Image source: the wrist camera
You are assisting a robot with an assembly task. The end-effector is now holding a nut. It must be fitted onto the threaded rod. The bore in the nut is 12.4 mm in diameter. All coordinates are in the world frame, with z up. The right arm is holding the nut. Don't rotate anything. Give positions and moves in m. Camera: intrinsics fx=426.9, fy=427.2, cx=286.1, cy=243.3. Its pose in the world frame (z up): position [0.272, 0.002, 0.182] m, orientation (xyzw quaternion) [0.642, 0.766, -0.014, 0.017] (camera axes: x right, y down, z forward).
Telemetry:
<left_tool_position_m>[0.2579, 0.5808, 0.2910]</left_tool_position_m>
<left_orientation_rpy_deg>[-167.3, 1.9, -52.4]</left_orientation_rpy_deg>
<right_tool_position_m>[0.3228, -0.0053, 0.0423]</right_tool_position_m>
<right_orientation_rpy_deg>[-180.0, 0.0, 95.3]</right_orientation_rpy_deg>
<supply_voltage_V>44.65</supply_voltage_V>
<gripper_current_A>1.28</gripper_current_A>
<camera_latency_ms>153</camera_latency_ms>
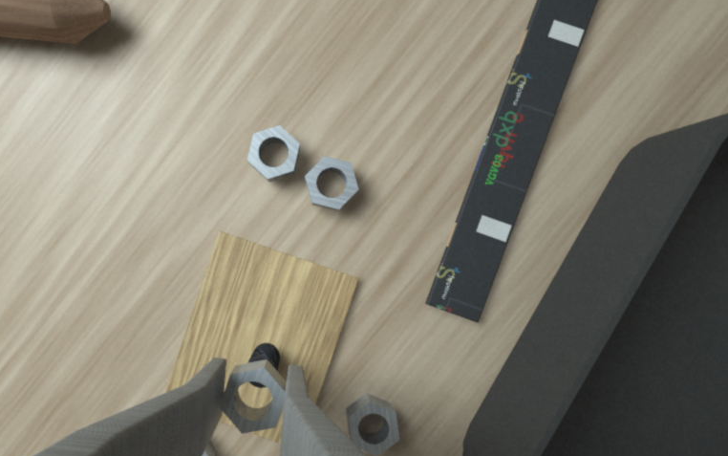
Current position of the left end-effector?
[0.2579, 0.5808, 0.2910]
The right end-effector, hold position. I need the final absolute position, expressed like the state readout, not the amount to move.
[0.3228, -0.0053, 0.0423]
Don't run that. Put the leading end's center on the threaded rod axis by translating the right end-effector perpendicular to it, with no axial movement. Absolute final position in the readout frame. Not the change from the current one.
[0.3204, -0.0055, 0.0423]
